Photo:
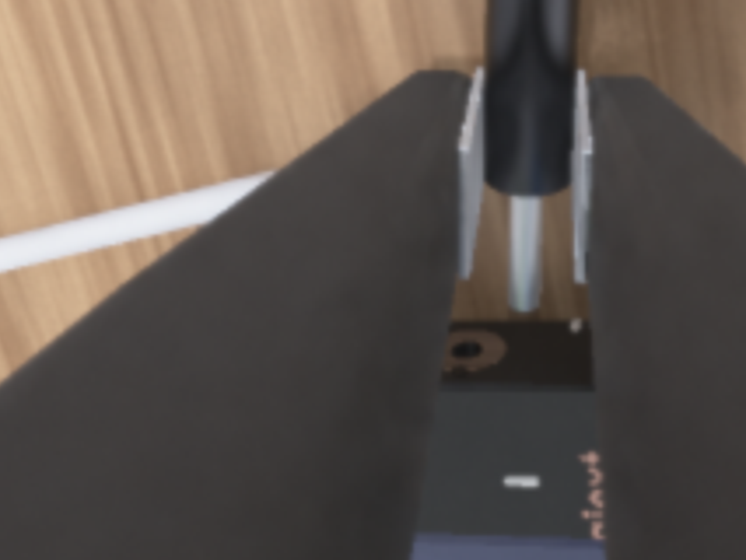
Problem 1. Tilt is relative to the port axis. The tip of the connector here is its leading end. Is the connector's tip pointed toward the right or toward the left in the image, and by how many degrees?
Toward the left, 5°
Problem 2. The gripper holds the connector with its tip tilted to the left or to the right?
The tip is tilted to the left.
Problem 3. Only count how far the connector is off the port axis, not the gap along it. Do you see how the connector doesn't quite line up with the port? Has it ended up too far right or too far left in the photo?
It's ended up too far right.
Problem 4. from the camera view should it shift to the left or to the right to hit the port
to the left
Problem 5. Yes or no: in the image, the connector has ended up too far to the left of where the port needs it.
No
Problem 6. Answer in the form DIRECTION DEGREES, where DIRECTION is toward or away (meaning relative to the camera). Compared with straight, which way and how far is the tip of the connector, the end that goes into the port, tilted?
away 5
